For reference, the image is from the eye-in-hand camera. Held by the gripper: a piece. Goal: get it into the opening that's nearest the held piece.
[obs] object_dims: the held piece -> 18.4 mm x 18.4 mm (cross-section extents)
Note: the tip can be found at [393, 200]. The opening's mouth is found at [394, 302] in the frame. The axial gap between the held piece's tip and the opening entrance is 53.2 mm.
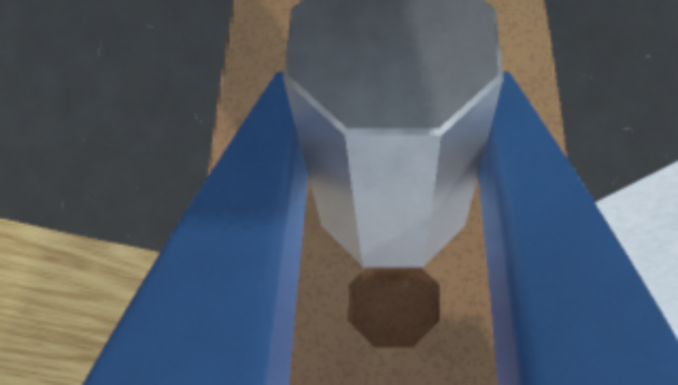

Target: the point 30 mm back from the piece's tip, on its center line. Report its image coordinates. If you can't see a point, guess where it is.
[393, 72]
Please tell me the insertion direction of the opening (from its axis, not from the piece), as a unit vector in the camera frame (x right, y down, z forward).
[0.00, 0.45, 0.89]
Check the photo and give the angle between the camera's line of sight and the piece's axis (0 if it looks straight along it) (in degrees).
23.0°
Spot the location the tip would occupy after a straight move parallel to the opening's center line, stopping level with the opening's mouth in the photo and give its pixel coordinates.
[394, 302]
